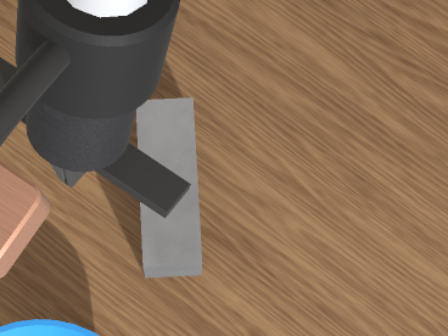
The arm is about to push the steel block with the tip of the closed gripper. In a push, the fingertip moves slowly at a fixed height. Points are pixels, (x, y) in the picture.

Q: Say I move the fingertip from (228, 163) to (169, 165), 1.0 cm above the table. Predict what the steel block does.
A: It slides, and turns counterclockwise by about 25° (seen from above).
